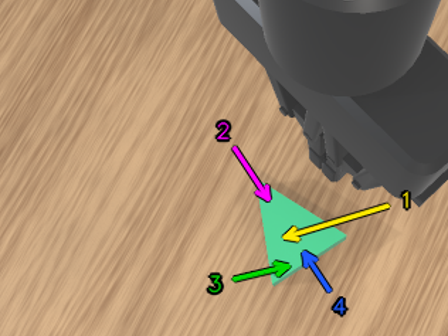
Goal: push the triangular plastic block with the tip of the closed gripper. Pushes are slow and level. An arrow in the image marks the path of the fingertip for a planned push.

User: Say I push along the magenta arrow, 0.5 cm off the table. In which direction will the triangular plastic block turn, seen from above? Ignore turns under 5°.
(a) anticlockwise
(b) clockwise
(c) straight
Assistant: c
